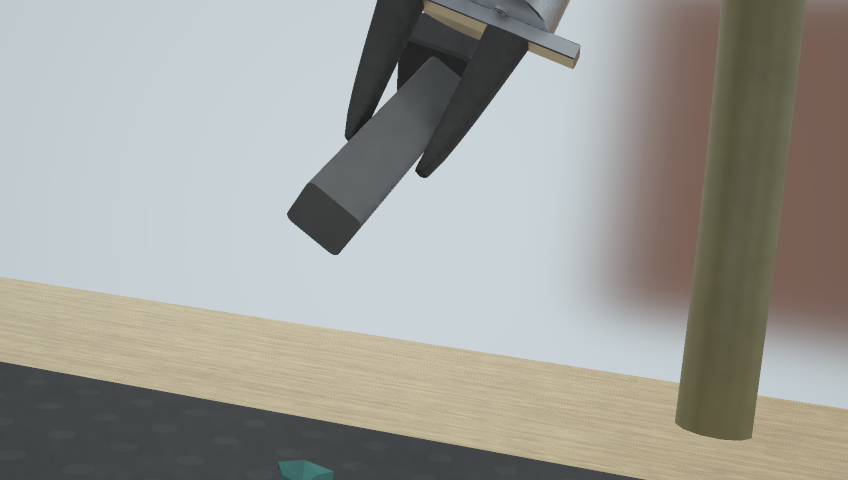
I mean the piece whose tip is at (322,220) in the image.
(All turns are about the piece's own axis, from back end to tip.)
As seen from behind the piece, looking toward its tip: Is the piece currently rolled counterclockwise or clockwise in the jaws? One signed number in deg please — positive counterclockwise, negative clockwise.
21
